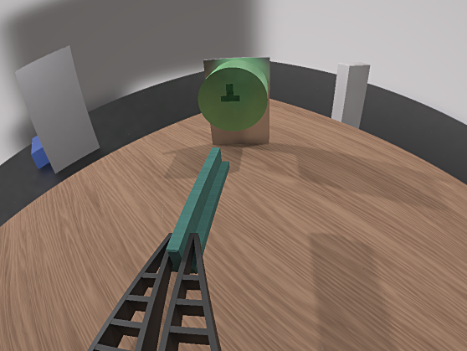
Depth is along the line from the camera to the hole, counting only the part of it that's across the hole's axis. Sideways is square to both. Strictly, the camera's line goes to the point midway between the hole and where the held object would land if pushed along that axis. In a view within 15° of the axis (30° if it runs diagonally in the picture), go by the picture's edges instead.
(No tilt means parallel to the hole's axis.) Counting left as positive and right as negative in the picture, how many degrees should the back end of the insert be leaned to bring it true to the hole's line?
-3°
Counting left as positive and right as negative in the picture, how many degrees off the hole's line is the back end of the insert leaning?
3°
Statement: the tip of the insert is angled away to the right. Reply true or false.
true
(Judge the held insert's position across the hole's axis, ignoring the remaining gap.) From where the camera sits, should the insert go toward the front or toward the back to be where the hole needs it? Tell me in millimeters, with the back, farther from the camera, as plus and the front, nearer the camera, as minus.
-26.4 mm
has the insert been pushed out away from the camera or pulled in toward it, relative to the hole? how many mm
pushed out away from the camera, 26.4 mm
